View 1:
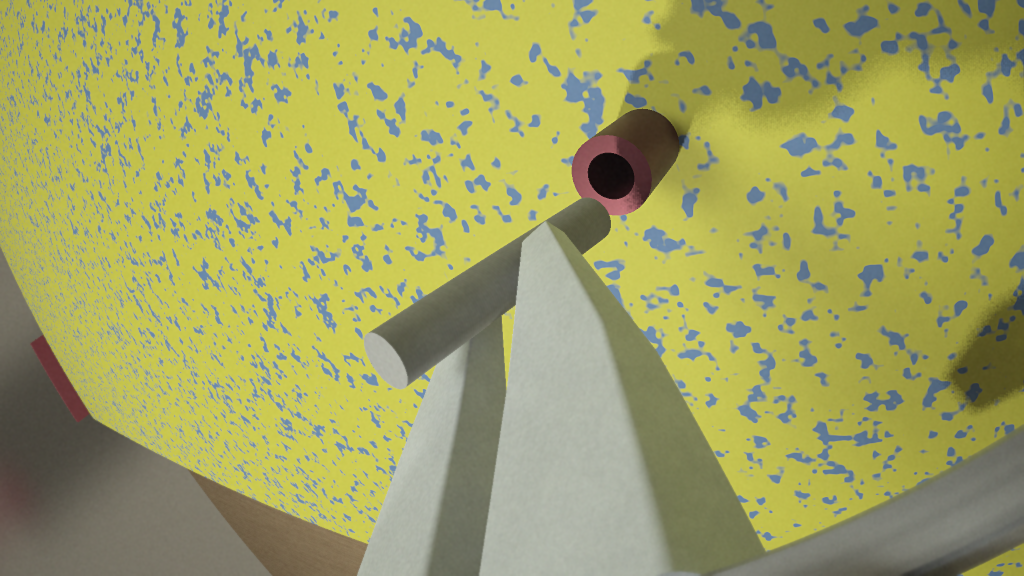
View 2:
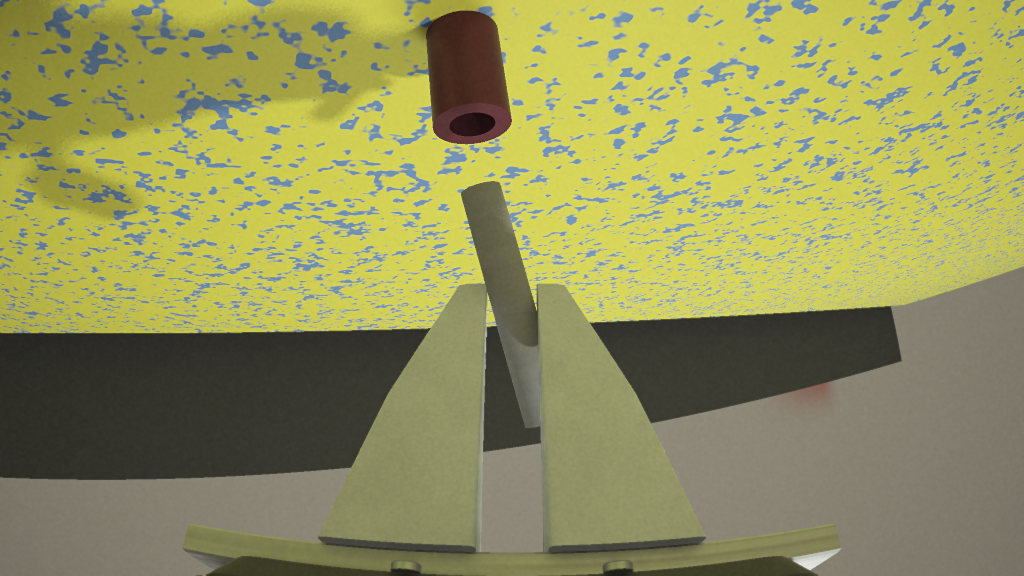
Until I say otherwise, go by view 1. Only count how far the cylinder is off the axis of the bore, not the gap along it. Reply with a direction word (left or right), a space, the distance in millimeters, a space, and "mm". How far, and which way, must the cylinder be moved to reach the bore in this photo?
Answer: left 3 mm
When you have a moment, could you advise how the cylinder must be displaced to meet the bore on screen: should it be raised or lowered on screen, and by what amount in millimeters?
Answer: Raised, 3 mm
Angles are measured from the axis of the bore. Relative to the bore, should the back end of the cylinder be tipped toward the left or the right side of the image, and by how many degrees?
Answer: Toward the right side, 11 degrees
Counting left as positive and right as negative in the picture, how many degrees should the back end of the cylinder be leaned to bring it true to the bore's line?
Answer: -11°
